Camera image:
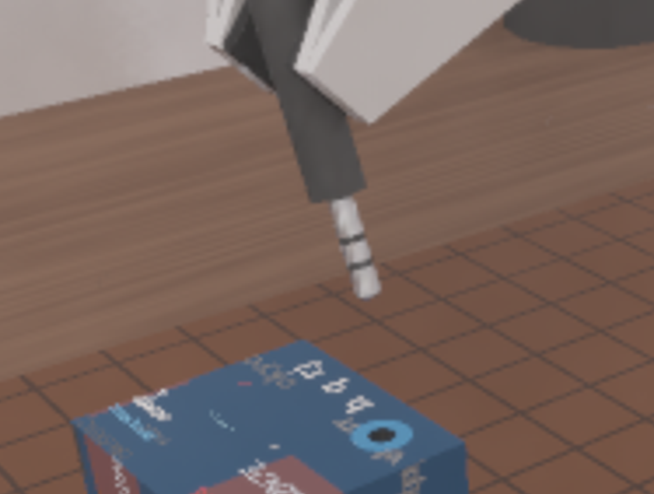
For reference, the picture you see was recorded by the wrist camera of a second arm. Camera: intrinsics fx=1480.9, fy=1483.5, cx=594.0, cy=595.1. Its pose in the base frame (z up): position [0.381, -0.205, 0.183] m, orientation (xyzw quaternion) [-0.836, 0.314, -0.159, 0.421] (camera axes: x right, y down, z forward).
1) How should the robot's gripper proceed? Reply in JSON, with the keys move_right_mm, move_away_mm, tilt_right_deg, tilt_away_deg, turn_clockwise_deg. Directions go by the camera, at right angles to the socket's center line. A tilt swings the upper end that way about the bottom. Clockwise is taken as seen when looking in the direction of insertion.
{"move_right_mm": -0.2, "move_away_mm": 1.3, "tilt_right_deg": 12, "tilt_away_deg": -13, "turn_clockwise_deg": 0}
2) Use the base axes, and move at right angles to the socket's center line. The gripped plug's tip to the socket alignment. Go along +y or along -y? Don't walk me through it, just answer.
+y
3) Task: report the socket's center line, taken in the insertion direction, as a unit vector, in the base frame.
[0.00, 0.00, -1.00]
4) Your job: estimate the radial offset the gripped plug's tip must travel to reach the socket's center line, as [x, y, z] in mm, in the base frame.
[0.5, 1.2, 0.0]
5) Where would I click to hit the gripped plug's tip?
(370, 297)
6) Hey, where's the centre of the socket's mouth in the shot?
(381, 435)
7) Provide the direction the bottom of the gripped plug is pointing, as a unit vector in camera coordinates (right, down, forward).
[0.23, 0.88, 0.42]
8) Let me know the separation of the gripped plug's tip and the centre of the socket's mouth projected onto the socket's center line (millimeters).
22
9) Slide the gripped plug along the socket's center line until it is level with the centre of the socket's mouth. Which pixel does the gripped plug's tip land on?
(383, 439)
